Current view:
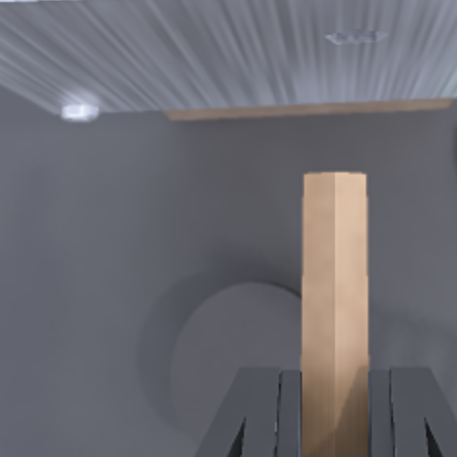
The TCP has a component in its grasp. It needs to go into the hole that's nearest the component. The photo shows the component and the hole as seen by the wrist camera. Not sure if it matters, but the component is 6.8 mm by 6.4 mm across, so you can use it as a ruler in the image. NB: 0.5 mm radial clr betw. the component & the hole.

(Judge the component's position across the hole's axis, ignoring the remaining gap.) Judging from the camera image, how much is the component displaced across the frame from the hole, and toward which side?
3.2 mm toward the left
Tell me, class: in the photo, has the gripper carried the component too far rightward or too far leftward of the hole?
It has carried it too far leftward.
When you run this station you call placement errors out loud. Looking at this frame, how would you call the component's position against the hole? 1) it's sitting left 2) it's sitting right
1
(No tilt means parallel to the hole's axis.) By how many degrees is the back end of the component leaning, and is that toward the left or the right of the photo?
2°, toward the left.
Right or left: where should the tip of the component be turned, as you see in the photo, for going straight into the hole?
left
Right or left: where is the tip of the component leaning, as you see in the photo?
right
